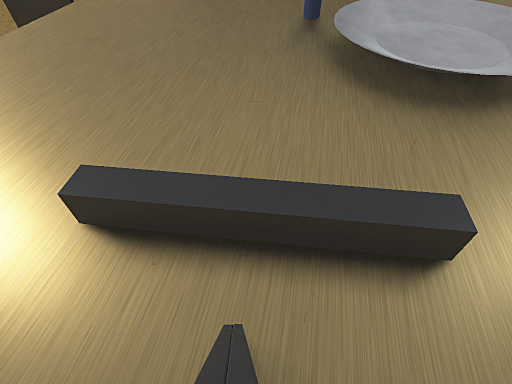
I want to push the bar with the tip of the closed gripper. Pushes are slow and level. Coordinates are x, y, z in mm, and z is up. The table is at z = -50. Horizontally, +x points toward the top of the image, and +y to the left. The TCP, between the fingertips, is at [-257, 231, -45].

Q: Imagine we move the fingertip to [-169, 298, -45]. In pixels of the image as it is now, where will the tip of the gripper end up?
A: [136, 187]

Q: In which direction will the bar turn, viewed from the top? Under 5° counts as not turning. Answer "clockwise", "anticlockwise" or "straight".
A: clockwise
